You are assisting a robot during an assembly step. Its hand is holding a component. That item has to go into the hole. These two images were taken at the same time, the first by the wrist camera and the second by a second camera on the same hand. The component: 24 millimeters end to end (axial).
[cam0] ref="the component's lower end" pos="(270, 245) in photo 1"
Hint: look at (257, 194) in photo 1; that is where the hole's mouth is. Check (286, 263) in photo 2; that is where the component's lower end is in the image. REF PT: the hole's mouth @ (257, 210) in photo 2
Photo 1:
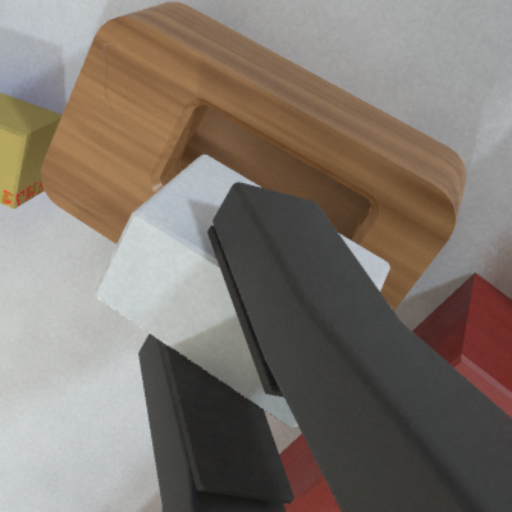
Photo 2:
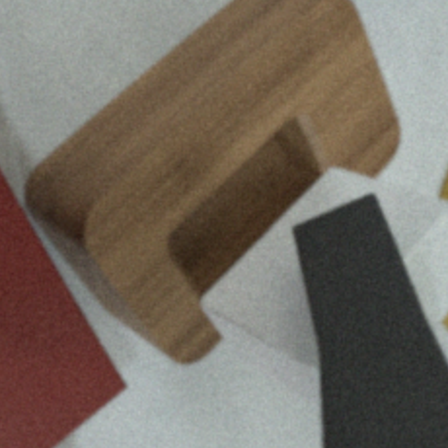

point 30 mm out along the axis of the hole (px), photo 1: (192, 264)
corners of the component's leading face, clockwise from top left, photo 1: (204, 155), (388, 264), (336, 334), (166, 227)
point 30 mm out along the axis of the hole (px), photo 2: (394, 268)
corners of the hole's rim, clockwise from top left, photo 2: (169, 241), (300, 114), (332, 184), (212, 306)
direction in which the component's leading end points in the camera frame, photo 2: [-0.58, -0.26, 0.77]
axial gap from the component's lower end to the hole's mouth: 13.5 mm
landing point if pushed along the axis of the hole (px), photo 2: (231, 236)
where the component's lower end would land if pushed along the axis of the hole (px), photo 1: (293, 215)
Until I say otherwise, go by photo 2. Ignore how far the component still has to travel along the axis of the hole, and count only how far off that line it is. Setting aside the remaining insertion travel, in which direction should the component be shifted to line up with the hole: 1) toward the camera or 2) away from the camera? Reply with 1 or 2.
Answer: 2
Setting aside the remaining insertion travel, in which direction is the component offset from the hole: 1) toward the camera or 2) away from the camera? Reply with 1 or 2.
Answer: 1
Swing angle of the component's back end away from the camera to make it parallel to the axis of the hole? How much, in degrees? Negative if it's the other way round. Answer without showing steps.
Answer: 2
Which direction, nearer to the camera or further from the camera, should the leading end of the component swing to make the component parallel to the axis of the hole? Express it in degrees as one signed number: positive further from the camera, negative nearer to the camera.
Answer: -2
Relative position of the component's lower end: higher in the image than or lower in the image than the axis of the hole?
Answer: lower
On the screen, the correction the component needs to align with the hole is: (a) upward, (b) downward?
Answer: (a) upward
